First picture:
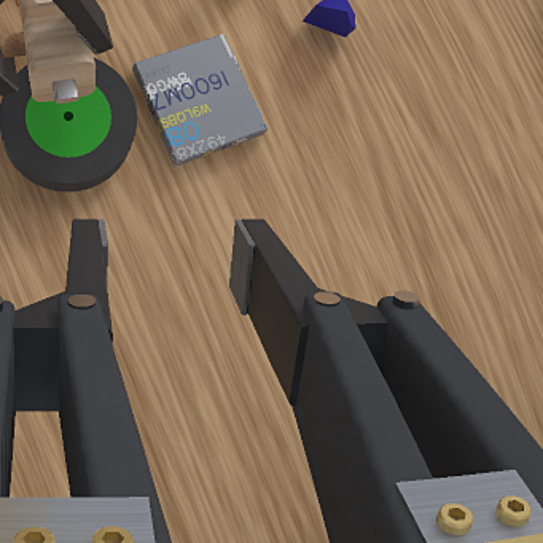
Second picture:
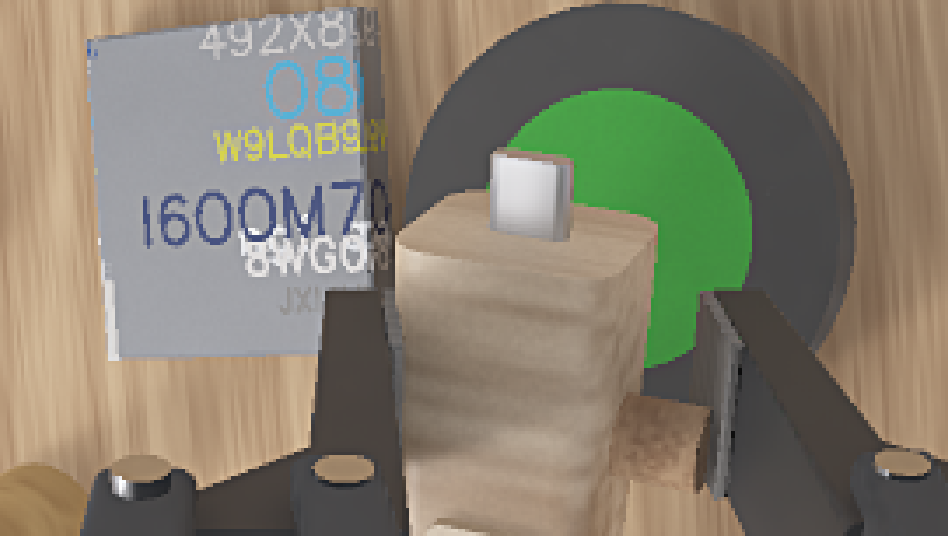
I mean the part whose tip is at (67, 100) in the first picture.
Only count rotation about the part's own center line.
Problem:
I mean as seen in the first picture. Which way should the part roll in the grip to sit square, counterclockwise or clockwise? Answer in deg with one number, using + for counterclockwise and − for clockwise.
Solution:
+27
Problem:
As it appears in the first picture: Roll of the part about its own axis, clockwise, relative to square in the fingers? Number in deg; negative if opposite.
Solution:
+27
